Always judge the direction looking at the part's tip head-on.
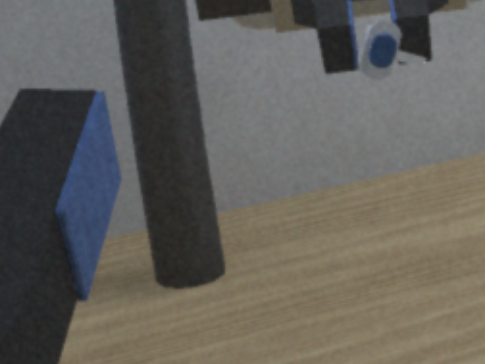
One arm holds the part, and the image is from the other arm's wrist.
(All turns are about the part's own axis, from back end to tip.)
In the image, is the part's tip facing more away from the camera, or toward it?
Toward
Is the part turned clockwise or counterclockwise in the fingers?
Clockwise
